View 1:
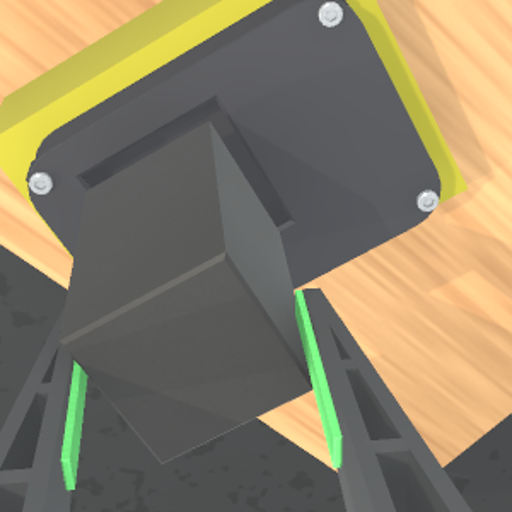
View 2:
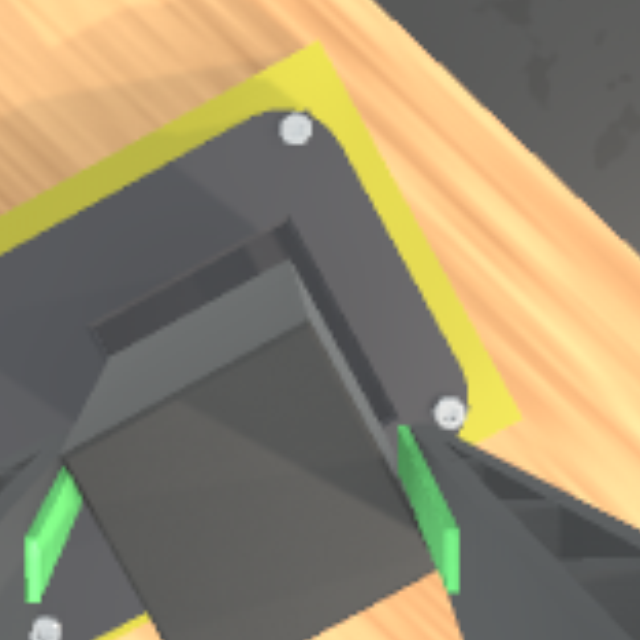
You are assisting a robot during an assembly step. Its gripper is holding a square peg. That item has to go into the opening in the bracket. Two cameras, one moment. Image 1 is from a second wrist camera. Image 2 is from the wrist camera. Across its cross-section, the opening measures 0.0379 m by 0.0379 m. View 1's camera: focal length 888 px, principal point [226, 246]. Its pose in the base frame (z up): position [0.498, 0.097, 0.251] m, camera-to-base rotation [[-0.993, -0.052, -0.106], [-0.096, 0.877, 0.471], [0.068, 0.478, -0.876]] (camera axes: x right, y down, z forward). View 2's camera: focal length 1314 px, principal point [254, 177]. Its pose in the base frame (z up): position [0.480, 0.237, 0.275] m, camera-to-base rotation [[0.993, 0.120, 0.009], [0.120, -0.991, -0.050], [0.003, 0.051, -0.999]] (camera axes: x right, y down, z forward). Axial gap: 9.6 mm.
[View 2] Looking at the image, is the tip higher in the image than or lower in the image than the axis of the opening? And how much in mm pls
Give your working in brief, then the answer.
Tip at [248, 395], opening at [242, 372]
Gap along the axis ≈ 9.6 mm
Pushed straight in, it lands at [248, 383]
Its miss has a component of 11.3 px down in the image
Scale that way ≈ 5.8 px/mm
Offset = 11.3 / 5.8 = 1.9 mm
Final answer: lower, 1.9 mm
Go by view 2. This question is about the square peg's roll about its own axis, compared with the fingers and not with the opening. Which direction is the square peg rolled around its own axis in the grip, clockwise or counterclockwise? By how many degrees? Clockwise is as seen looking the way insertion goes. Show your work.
Across its tip, its midline runs from [164, 442] to [333, 349]
Square in the fingers, that would run from [152, 398] to [345, 393]
So it's rolled about 27° counterclockwise
Final answer: counterclockwise, 27°
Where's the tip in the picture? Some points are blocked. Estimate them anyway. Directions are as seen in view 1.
[184, 210]
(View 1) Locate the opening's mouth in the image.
[188, 200]
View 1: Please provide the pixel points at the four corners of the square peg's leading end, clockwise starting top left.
[91, 190], [208, 123], [274, 229], [163, 289]
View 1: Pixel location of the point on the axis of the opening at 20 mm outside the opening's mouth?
[191, 237]
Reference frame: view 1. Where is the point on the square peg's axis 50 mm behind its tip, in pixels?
[189, 327]
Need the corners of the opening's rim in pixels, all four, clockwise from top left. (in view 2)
[92, 328], [286, 222], [392, 415], [199, 521]
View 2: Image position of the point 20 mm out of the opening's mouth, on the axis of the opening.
[241, 397]
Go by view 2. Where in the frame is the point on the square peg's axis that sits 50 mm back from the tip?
[251, 482]
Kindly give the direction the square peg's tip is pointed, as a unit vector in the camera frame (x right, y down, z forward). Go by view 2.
[-0.01, -0.05, 1.00]
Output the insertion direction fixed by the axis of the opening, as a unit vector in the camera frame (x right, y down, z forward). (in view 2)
[0.00, -0.05, 1.00]
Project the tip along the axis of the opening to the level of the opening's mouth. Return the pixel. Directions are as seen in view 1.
[183, 193]
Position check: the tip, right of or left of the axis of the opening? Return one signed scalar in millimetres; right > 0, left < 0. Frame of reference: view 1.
-1.1
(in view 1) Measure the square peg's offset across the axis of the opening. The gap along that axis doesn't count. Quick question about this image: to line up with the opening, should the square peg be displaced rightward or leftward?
It should be displaced rightward.
